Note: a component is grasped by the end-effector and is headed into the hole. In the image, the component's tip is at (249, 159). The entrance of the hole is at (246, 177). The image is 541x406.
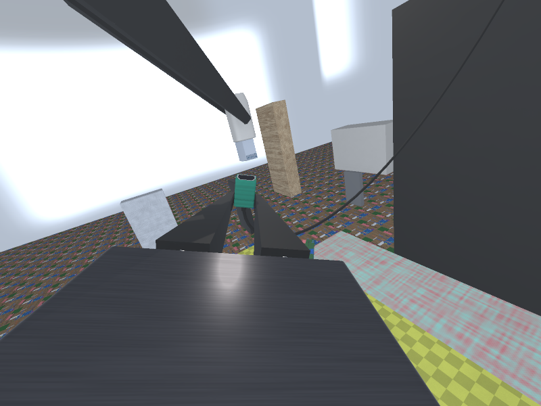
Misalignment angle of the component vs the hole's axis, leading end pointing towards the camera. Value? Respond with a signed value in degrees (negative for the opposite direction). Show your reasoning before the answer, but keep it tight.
If it were straight, the component would be seen about 79° from end-on
It's seen about 85° from end-on
Its tail end leans 85 - 79 = 6° farther from the camera, so its leading end points closer to the camera
Final answer: 6

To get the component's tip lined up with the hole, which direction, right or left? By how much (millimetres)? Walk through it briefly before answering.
Leading end at (249, 159), hole at (246, 177)
Gap along the axis ≈ 14.9 mm
Pushed straight in, it lands at (248, 177)
Its miss has a component of 1.7 px right
Scale that way ≈ 1.21 px/mm
Offset = 1.7 / 1.21 = 1.4 mm
Final answer: left, 1.4 mm

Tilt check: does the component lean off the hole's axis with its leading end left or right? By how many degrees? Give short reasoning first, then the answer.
Leading end at (249, 159)
20 mm back along its center line: (243, 133)
If it were straight, that would be at (252, 133)
The difference has a component of 8.7 px left
At about 1.3 px/mm, that's 8.7 / 1.3 = 6.7 mm
Its tail end leans asin(6.7 / 20) = 20° that way, so its leading end points right
Final answer: right, 20°

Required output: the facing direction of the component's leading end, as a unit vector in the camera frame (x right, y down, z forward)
[0.22, 0.93, 0.30]

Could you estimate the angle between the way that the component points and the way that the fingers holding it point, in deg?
40°

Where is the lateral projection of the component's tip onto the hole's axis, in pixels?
(247, 159)
